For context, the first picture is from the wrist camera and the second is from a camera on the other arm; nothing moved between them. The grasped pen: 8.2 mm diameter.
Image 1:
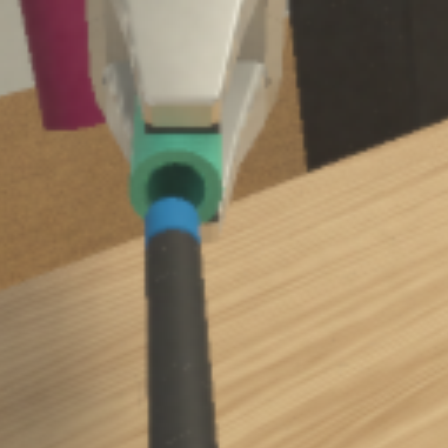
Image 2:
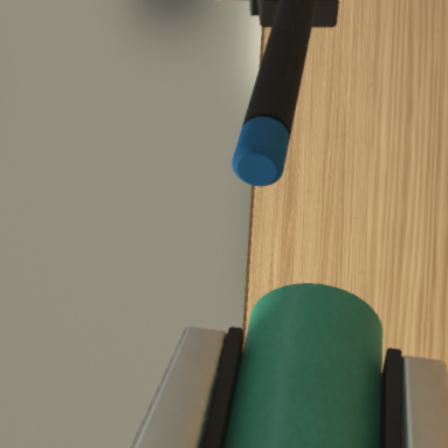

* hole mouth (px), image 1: (175, 191)
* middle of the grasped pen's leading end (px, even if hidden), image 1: (171, 218)
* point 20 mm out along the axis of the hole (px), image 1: (174, 255)
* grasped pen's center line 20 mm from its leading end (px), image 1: (175, 295)
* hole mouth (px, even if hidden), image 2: (315, 328)
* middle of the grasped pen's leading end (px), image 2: (256, 170)
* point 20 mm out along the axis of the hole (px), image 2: (328, 214)
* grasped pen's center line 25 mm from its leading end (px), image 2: (277, 84)
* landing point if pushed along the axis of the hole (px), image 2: (222, 315)
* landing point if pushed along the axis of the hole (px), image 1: (174, 131)

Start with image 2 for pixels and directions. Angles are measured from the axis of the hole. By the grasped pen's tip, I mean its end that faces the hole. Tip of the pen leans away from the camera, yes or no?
No
